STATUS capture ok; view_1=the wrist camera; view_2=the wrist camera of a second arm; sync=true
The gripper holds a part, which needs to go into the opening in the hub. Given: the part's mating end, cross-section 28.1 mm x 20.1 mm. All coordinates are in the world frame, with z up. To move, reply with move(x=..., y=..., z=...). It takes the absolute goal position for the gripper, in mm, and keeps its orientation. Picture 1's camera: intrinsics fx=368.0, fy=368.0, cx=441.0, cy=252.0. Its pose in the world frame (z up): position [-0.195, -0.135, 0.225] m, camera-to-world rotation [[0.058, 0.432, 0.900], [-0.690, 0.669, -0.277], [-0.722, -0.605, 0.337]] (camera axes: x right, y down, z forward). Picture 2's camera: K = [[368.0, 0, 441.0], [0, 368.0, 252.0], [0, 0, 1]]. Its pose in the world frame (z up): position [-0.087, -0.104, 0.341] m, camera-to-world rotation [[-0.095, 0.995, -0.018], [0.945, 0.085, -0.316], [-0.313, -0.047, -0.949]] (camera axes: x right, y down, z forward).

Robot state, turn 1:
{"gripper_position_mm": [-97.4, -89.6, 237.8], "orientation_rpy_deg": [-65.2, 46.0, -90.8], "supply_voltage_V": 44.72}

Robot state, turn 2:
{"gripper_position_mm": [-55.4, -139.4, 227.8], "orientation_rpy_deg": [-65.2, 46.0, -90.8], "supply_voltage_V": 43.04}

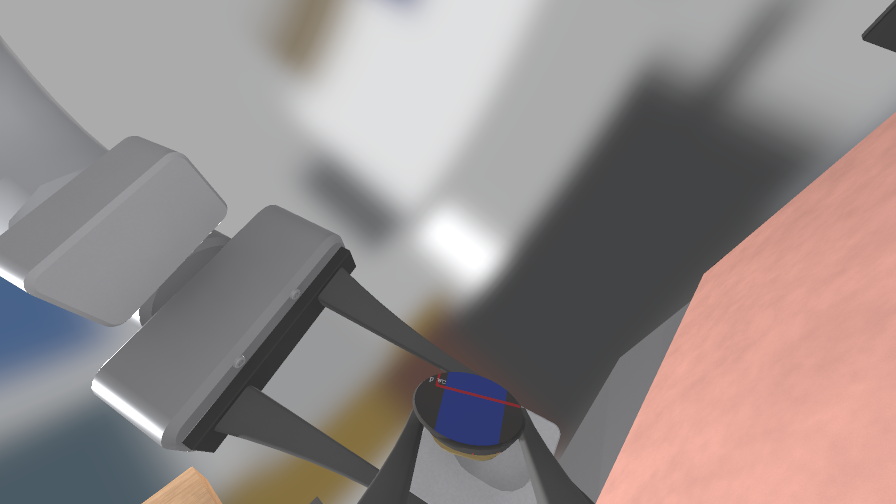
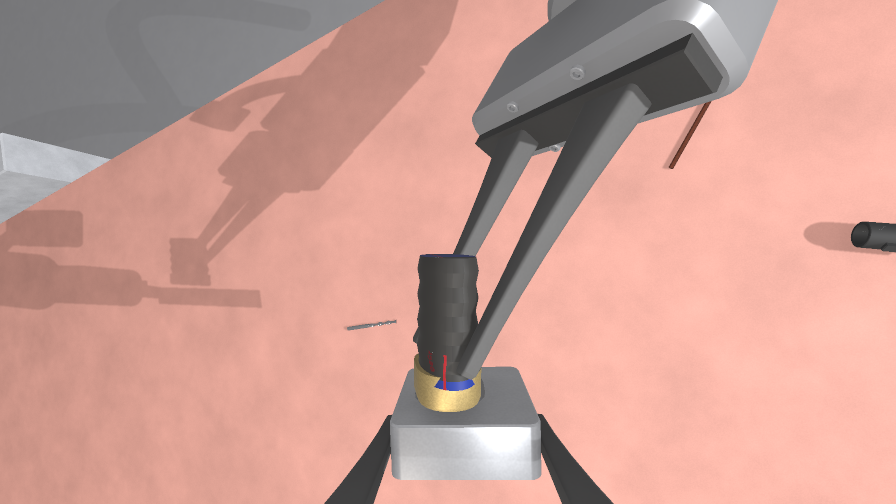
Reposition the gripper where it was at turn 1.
move(x=-97.4, y=-89.6, z=237.8)
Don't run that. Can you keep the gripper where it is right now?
move(x=-55.4, y=-139.4, z=227.8)
